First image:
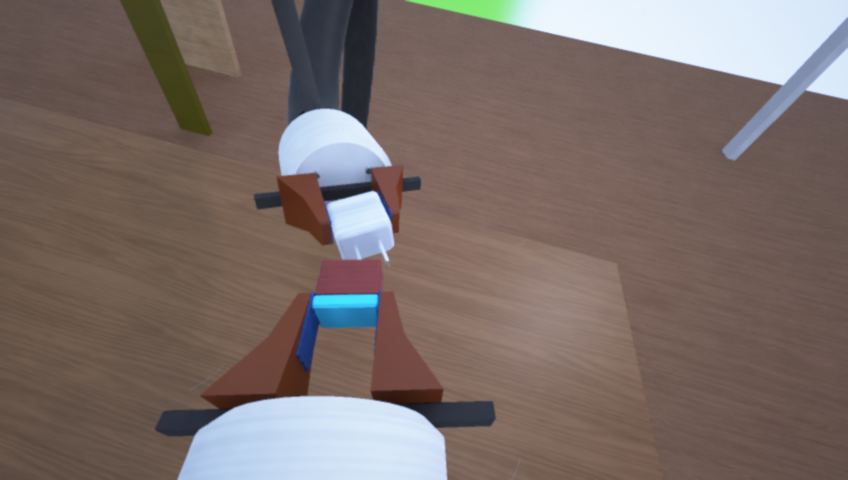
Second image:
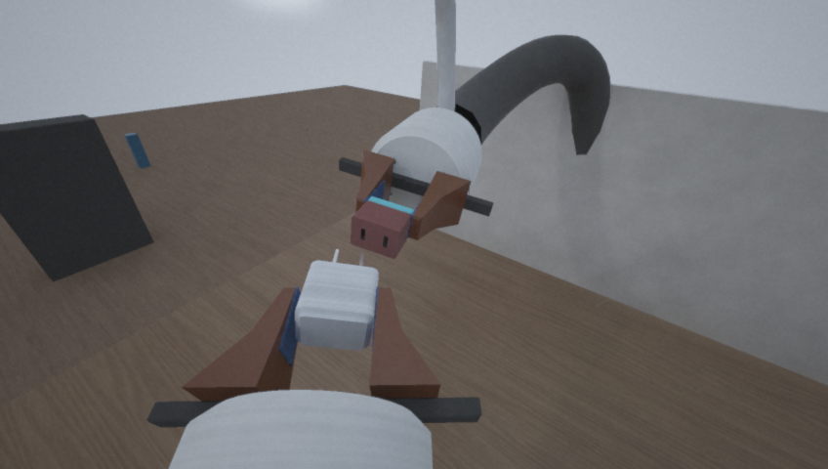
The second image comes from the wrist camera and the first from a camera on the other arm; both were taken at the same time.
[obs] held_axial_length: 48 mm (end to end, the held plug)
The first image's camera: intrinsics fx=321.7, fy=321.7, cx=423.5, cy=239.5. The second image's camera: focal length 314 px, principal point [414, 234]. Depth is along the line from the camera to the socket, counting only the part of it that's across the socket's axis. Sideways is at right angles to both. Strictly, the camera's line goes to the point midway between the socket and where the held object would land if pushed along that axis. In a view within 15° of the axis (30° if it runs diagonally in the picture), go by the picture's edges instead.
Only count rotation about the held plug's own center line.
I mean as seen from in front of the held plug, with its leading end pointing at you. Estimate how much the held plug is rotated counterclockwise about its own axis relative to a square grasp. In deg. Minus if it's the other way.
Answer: 10
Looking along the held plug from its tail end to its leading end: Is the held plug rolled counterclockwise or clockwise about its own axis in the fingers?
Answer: clockwise
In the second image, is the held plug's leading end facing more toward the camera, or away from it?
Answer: away
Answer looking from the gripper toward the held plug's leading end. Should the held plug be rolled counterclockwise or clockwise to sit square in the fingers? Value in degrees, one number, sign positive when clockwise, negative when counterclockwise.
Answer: -10
